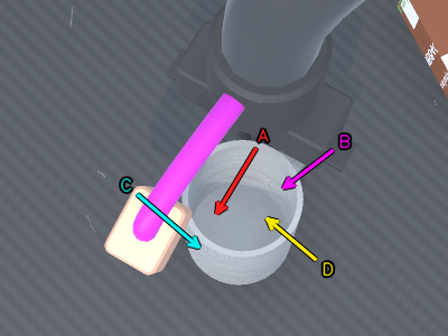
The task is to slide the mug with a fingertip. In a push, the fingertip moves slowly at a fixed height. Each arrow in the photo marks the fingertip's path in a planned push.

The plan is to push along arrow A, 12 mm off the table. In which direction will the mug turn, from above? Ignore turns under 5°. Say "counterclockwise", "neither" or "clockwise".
counterclockwise
